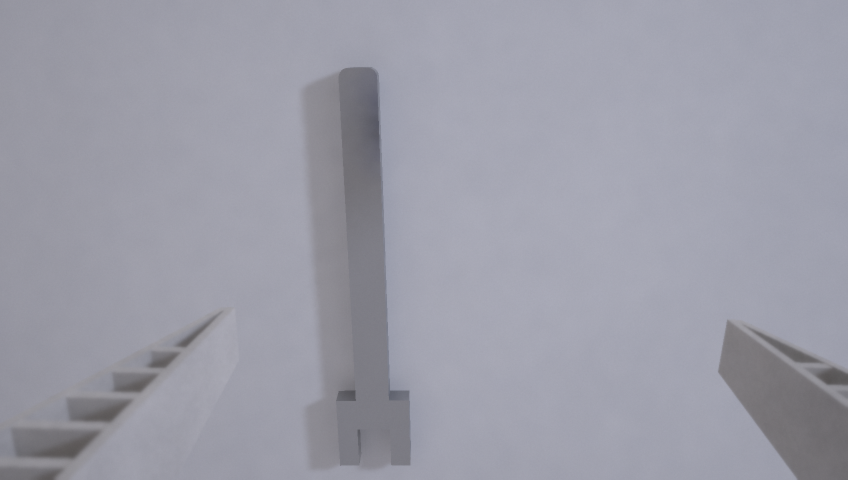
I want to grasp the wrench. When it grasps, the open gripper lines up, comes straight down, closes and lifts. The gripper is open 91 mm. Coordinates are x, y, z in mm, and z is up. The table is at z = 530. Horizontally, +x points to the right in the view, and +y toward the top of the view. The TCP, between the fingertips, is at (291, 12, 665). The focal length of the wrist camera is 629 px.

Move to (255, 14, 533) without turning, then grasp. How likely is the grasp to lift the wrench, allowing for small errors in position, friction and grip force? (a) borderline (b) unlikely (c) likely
c

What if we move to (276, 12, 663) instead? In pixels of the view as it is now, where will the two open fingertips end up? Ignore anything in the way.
(164, 328) and (640, 340)

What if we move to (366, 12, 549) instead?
(537, 196) and (788, 201)
